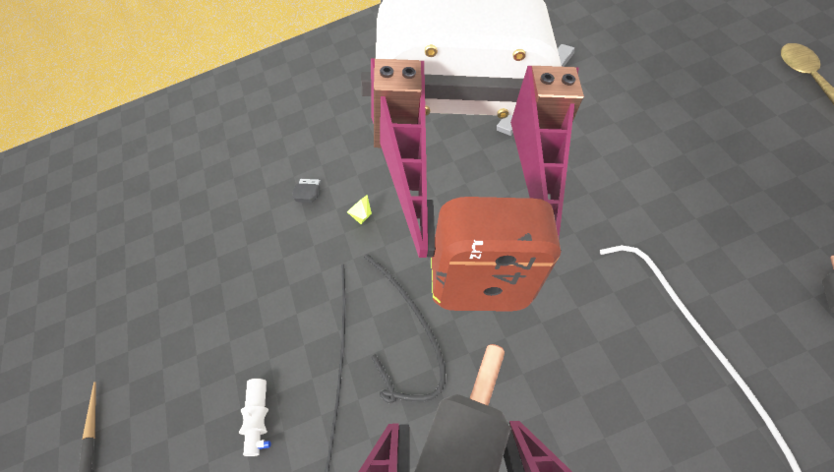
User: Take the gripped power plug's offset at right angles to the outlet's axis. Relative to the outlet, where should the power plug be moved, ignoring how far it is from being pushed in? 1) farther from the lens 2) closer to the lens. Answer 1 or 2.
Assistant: 1
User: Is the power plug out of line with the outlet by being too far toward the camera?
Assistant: Yes
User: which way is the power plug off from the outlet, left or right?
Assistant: left
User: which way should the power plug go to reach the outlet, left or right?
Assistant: right
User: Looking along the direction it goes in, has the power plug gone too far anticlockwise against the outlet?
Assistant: Yes
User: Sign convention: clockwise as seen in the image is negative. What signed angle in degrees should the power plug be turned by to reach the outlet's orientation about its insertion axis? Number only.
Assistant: -4
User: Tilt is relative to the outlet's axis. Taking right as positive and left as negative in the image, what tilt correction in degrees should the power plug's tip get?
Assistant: -22°
